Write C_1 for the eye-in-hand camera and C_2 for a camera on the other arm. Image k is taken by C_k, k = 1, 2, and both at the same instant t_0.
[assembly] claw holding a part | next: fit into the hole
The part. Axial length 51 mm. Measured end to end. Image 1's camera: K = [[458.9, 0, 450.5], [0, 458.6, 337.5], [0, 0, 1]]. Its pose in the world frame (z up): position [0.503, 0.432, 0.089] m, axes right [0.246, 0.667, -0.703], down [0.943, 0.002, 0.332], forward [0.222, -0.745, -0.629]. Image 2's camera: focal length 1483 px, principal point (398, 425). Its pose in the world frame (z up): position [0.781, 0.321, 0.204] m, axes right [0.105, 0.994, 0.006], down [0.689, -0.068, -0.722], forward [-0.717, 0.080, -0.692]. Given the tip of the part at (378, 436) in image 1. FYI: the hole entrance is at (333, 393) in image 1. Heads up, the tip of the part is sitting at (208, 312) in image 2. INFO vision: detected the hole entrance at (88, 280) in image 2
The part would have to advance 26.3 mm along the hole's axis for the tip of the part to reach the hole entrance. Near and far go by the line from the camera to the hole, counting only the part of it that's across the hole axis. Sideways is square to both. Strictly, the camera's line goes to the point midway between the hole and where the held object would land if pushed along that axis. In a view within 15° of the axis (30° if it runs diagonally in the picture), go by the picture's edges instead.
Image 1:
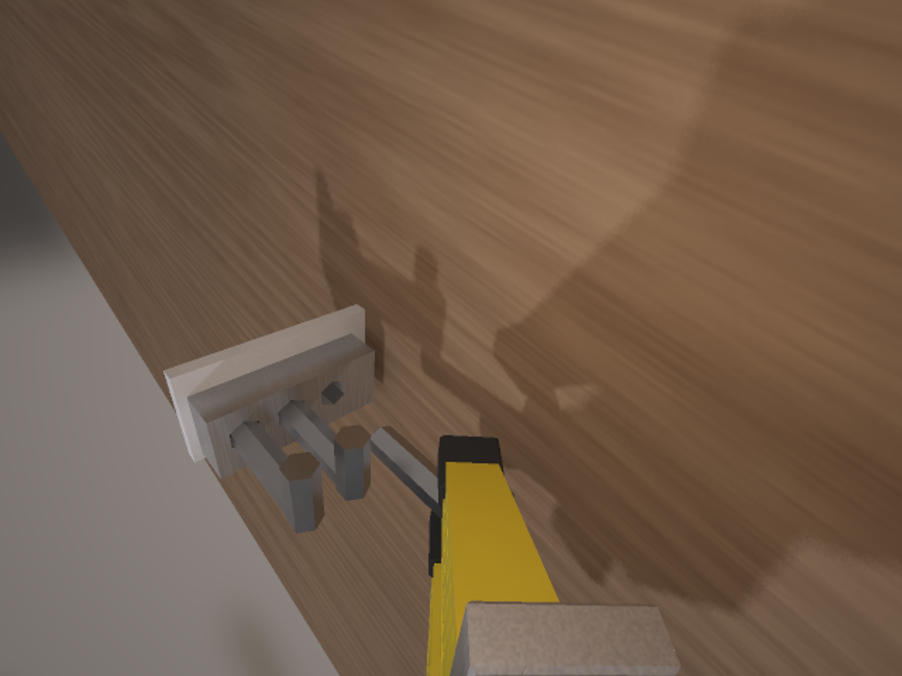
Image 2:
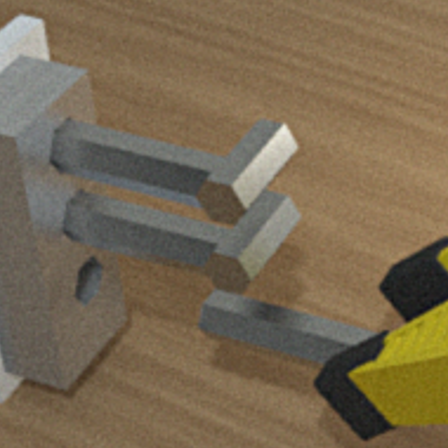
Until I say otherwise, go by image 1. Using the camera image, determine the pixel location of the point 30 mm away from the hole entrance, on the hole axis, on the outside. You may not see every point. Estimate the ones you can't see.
(386, 442)
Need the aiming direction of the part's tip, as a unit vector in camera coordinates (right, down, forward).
[-0.70, -0.45, 0.55]
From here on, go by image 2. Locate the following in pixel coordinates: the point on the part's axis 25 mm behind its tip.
(328, 345)
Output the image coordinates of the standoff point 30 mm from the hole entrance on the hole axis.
(225, 318)
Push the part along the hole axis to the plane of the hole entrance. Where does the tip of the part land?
(88, 279)
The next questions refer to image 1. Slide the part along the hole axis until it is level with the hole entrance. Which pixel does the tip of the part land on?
(332, 393)
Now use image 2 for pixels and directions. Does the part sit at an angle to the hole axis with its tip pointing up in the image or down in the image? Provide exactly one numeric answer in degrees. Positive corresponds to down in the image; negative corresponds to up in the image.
0
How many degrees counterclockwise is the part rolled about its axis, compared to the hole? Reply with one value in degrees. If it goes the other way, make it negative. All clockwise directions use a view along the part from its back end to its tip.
0
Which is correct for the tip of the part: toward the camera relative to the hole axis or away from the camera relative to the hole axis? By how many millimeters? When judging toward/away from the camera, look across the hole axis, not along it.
0 mm
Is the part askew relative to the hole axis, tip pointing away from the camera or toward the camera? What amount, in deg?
0 deg
